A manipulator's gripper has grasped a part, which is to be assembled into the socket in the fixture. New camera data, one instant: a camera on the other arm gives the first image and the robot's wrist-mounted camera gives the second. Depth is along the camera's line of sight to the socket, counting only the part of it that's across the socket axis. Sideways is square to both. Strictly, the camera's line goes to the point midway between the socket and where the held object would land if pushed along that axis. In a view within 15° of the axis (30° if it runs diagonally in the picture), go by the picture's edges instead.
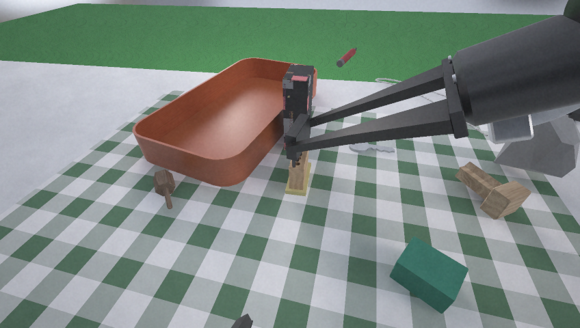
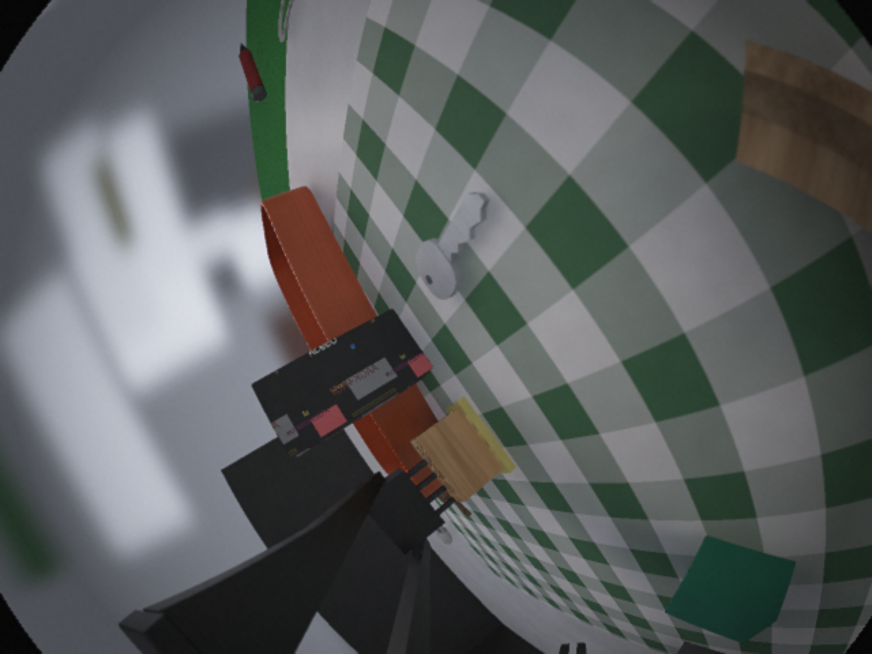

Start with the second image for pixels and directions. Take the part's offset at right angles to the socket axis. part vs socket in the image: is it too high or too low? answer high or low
low
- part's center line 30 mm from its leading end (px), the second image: [389, 520]
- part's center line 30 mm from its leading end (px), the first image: [298, 130]
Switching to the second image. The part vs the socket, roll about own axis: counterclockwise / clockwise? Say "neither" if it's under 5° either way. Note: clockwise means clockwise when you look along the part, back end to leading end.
clockwise
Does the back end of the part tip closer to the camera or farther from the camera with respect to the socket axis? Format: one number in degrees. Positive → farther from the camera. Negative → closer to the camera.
1.9
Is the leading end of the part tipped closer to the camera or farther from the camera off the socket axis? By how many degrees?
closer, 1.9°
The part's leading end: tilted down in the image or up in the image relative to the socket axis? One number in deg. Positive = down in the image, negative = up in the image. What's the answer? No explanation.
-2.1
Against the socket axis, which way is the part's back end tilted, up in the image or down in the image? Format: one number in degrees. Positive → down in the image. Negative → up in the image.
2.1
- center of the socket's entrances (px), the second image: [435, 471]
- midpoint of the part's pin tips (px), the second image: [440, 480]
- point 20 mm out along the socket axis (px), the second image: [401, 496]
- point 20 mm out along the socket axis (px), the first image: [299, 136]
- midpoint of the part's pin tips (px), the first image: [298, 157]
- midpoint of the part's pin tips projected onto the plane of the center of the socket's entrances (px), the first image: [298, 158]
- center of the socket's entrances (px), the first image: [299, 155]
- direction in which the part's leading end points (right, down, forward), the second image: [0.75, -0.49, 0.45]
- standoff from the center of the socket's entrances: 0.8 mm
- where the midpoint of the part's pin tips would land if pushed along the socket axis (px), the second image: [441, 479]
